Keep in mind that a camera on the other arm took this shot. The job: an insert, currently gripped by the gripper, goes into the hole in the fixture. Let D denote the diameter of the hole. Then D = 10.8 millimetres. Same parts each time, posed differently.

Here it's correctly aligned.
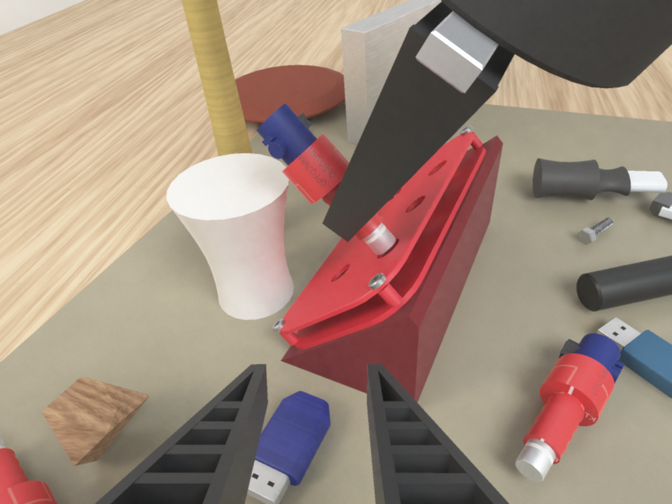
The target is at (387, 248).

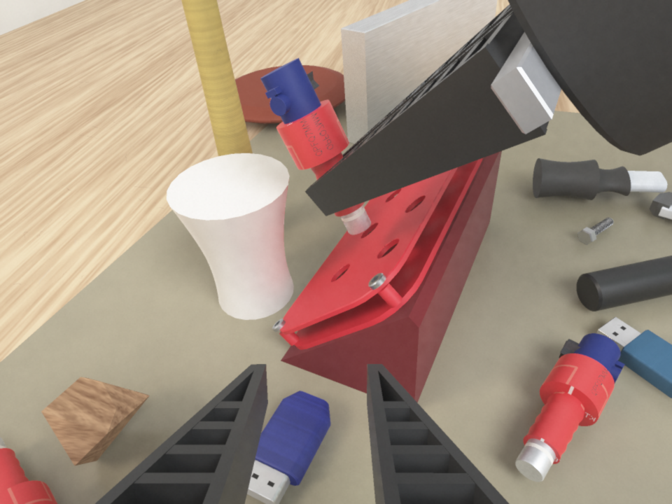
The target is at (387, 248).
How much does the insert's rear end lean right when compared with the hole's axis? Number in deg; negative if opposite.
14
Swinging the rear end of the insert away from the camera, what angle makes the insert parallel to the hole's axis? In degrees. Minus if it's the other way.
11
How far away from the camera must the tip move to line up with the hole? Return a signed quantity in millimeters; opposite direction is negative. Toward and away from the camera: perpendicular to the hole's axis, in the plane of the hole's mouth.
-2.6
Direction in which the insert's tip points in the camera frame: [0.44, 0.81, 0.40]

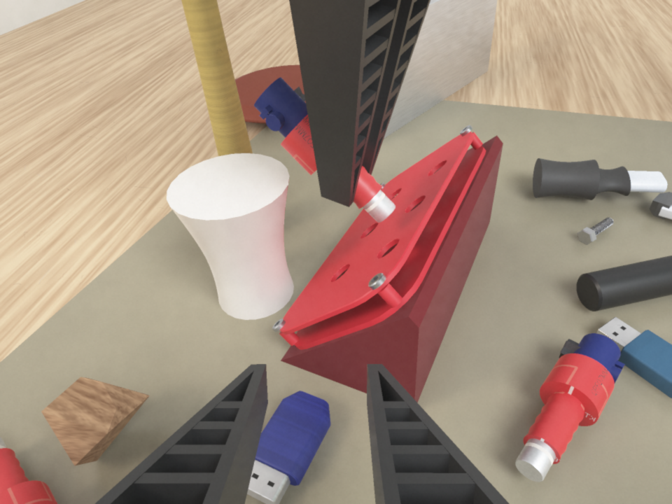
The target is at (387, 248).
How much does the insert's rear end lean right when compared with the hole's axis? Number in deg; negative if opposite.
-3
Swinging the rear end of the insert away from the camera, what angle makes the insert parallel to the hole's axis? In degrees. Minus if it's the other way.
-2
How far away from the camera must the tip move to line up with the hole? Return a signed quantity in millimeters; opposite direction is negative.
-6.0
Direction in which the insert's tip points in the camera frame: [0.70, 0.69, 0.18]

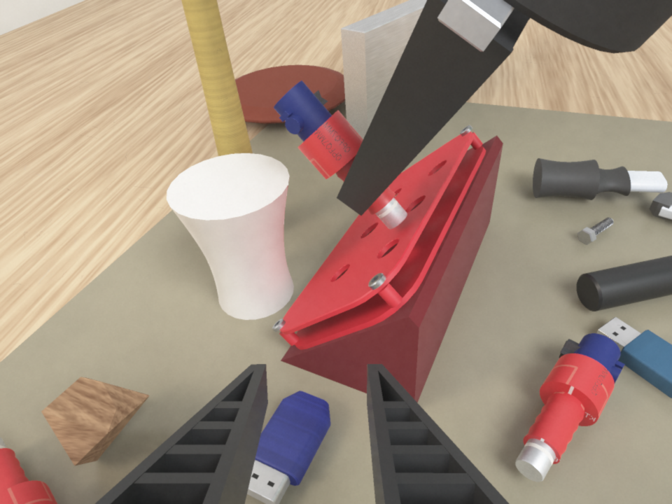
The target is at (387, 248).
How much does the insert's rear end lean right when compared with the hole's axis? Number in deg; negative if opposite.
0
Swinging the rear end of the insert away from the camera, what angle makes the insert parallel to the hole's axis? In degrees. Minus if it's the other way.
0
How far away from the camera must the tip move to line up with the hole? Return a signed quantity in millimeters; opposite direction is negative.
-8.0
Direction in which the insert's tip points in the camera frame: [0.66, 0.72, 0.22]

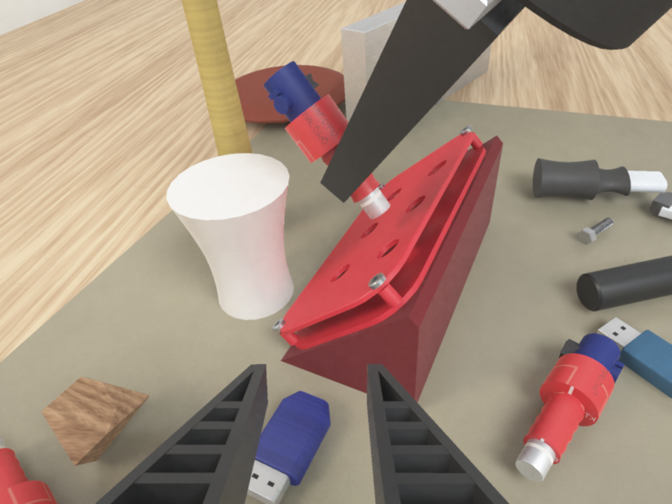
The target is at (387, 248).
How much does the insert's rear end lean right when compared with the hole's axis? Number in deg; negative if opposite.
5
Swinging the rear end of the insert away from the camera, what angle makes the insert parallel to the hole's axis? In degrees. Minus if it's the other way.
0
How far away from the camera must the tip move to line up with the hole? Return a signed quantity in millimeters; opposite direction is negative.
-7.7
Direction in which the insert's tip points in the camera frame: [0.60, 0.77, 0.22]

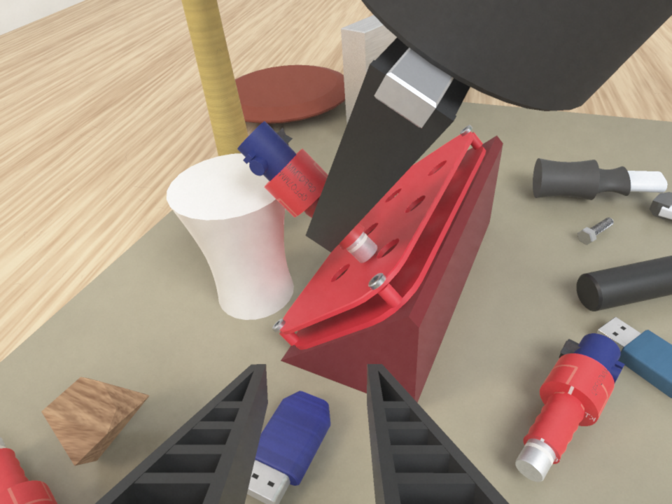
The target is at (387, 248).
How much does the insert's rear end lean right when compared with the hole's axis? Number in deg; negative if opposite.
-2
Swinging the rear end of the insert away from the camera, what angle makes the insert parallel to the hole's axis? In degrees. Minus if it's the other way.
1
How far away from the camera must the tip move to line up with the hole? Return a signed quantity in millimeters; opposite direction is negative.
-5.9
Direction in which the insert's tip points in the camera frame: [0.69, 0.68, 0.23]

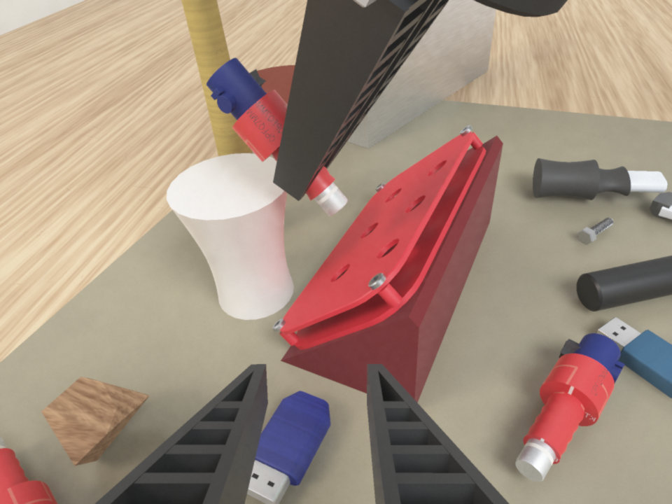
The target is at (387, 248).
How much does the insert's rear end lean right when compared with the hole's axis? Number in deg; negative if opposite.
1
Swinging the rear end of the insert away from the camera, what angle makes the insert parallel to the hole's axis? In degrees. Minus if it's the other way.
0
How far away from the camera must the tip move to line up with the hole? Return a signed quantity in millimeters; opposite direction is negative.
-3.8
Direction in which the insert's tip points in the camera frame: [0.65, 0.73, 0.22]

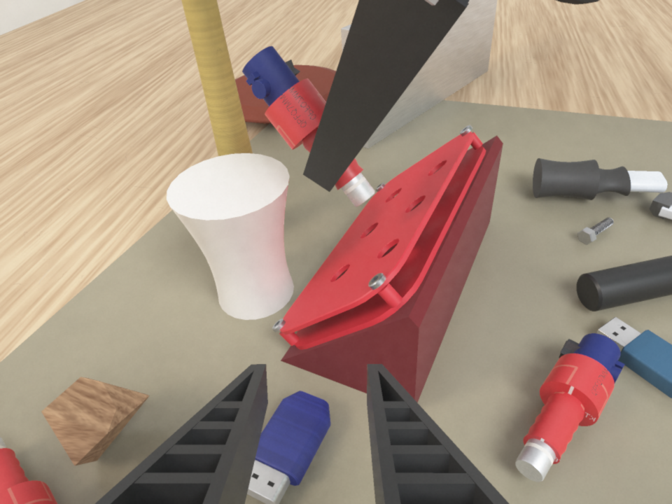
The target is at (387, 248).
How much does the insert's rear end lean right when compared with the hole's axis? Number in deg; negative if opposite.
4
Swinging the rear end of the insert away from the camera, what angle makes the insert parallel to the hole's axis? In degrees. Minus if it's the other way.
-4
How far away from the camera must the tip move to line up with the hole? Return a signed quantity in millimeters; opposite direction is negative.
-3.4
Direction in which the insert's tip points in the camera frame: [0.62, 0.77, 0.15]
